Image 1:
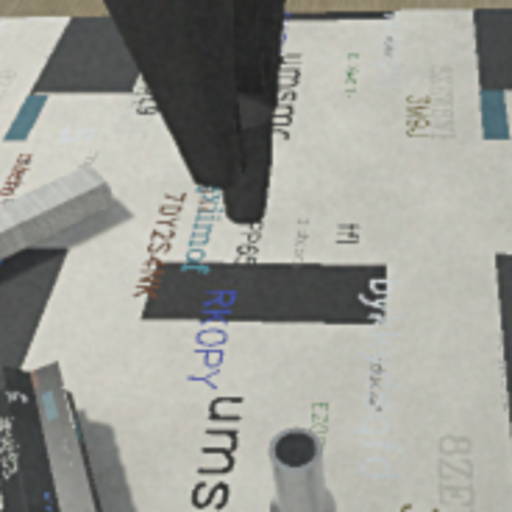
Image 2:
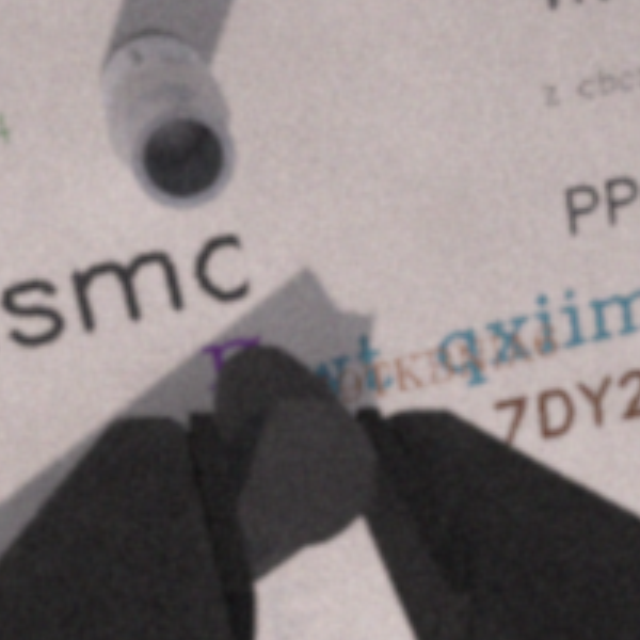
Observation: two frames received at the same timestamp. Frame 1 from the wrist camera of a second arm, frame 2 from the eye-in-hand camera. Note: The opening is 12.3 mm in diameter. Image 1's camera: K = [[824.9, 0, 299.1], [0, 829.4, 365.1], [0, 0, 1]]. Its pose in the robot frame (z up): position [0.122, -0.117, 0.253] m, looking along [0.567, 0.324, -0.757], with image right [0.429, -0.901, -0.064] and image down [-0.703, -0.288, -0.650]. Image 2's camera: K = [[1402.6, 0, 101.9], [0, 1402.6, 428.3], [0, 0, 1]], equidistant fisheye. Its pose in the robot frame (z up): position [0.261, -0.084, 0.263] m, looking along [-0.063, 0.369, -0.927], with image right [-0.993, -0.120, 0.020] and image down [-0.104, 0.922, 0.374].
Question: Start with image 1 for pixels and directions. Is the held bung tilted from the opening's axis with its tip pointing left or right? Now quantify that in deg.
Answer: 5.0° left

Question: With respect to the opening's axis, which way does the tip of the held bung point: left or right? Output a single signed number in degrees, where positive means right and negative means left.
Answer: -5.0

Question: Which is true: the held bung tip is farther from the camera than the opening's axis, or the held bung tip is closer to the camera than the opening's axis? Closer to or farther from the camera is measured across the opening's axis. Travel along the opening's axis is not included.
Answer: farther

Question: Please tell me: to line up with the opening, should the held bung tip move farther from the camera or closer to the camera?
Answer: closer
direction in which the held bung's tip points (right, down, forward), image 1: [-0.03, 0.64, 0.77]
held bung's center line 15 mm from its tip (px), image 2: (282, 437)
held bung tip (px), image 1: (245, 211)
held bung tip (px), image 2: (260, 389)
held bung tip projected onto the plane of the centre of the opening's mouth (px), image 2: (187, 189)
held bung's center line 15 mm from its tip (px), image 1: (243, 152)
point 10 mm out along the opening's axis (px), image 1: (293, 428)
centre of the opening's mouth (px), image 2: (183, 158)
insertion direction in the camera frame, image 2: [-0.02, -0.37, 0.93]
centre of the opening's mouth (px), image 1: (295, 449)
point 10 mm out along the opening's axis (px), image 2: (189, 171)
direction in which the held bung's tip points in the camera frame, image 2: [-0.01, -0.29, 0.96]

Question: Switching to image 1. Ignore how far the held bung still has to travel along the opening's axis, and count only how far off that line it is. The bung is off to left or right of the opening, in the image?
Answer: Left

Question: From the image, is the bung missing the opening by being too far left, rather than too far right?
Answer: Yes
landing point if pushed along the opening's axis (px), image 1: (279, 447)

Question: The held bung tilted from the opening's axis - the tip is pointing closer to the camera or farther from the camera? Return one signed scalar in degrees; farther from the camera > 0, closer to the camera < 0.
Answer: 1.8

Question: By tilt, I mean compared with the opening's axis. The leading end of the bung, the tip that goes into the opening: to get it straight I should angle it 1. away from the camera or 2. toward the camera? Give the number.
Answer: 2

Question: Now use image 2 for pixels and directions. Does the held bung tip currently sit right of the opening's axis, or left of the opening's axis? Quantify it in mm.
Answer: 0.7 mm right
